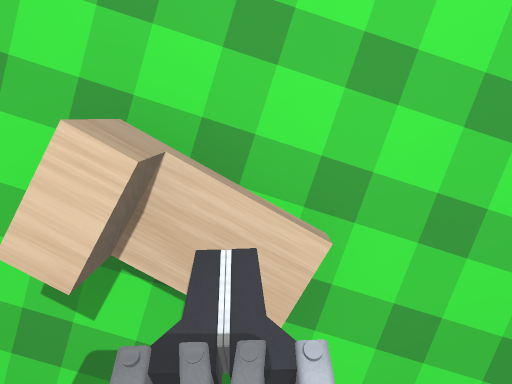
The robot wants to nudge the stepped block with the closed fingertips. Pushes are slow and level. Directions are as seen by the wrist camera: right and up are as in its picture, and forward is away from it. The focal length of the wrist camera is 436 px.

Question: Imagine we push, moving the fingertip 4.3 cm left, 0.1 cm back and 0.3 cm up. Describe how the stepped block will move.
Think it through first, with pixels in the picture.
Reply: The push goes from (228, 266) to (85, 257).
In the picture, it goes mostly left.
The center of mass is at (159, 218). Projected to the push's height, it's at (153, 225).
The push's line passes below the center of mass.
Pushing left, below the center of mass, turns it clockwise.
Answer: It slides, and turns clockwise by about 15° (seen from above).

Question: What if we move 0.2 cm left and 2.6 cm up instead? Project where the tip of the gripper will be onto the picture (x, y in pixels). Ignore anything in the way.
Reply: (220, 182)
